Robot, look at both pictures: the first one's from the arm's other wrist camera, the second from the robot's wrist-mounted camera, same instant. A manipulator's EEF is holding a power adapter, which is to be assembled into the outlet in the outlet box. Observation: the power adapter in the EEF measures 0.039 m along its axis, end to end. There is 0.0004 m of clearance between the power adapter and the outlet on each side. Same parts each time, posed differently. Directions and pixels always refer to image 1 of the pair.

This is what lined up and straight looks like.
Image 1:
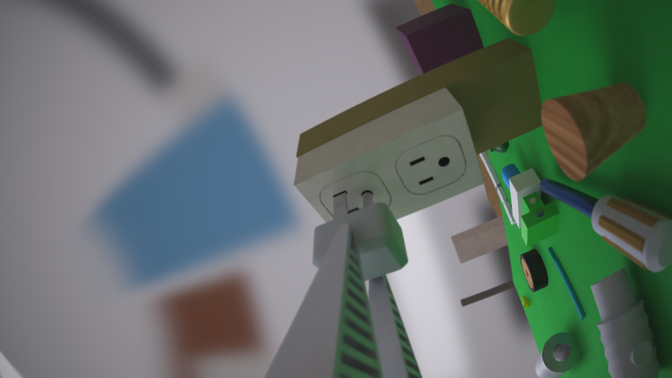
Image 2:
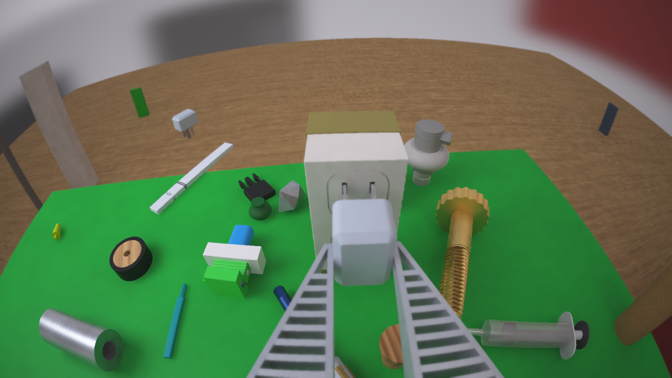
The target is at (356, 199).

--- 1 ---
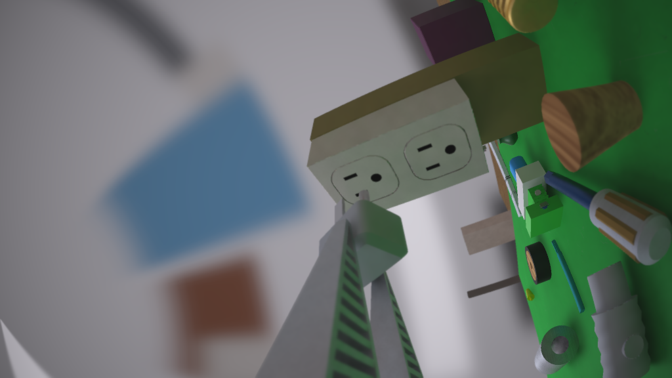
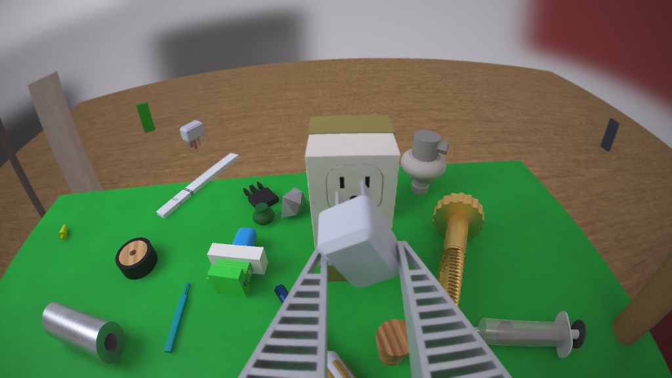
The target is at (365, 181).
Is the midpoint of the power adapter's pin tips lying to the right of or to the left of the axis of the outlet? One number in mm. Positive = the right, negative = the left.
-4.5
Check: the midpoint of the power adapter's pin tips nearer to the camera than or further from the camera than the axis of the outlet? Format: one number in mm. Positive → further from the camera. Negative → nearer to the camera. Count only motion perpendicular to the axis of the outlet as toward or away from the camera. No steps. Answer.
+1.5
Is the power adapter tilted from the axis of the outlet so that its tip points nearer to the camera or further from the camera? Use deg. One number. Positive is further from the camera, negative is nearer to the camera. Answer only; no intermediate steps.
+2

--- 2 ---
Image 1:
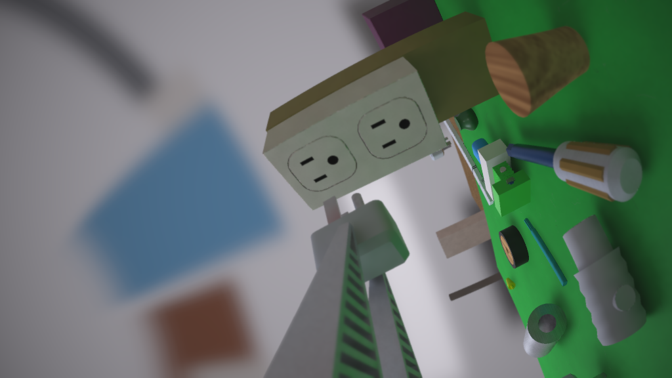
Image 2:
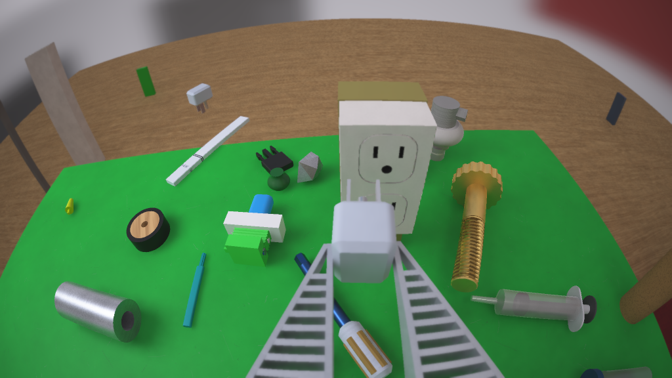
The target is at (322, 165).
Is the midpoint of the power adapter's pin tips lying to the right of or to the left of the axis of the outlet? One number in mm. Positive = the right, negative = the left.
+8.9
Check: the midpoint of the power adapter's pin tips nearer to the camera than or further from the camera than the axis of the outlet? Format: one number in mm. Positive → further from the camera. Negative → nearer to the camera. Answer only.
+10.3
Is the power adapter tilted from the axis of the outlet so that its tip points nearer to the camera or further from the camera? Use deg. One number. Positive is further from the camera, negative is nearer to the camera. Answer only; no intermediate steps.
0

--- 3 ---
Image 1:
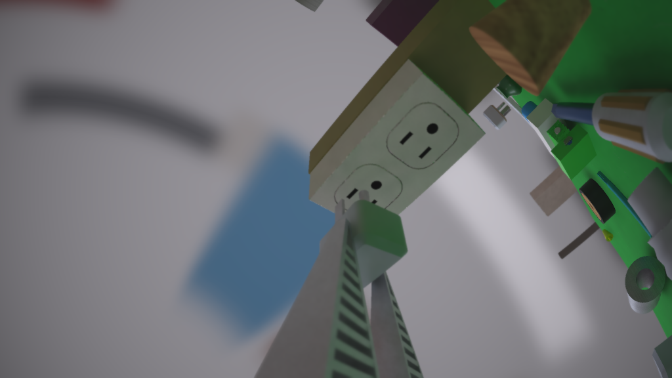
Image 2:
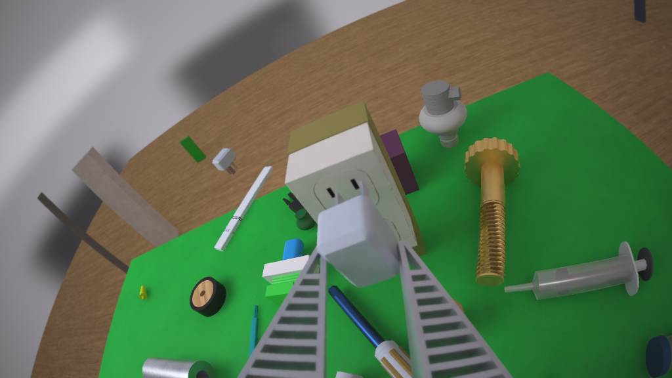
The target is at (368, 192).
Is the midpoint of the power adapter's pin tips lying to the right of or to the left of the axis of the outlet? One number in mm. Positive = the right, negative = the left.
-6.4
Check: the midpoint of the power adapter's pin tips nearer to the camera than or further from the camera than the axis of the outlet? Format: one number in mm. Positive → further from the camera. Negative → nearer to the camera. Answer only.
-2.1
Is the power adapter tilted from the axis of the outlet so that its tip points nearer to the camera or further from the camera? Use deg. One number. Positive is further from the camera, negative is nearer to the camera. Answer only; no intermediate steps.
-2

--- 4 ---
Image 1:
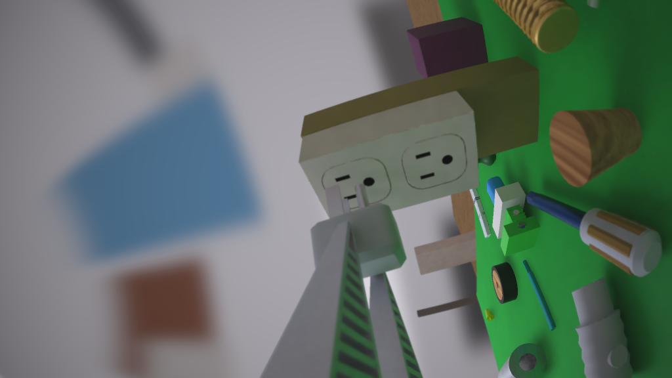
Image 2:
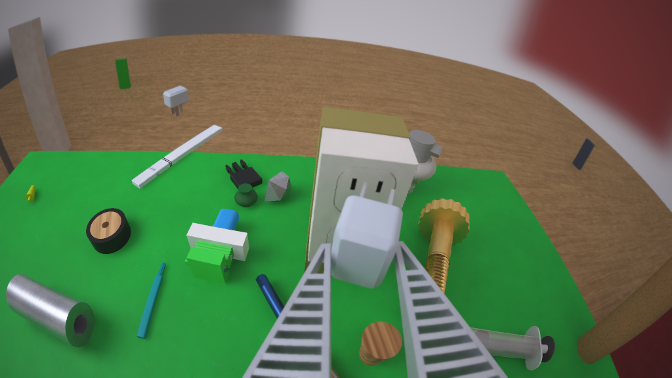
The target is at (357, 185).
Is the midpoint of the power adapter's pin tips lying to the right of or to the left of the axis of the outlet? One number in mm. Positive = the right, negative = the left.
-4.8
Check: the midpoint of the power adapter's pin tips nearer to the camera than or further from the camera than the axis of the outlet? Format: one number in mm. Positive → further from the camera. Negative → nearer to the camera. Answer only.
-3.2
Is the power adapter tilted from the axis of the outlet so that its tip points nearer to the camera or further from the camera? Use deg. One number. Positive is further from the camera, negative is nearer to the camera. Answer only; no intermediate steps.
-14

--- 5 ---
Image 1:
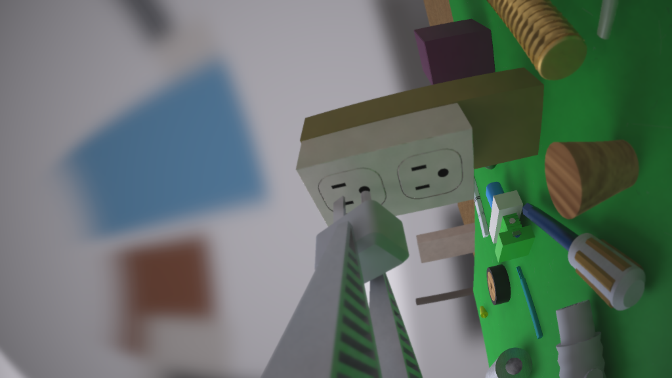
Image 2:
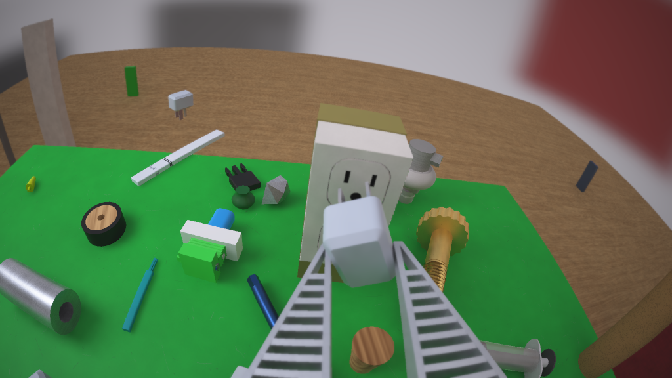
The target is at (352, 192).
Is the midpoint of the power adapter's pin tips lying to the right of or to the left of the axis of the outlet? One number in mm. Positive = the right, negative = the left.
+1.7
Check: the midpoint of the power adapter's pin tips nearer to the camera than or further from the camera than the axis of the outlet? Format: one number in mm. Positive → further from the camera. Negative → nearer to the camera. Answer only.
-0.4
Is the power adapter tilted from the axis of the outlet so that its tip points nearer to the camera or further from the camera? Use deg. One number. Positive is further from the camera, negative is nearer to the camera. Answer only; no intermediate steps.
+3
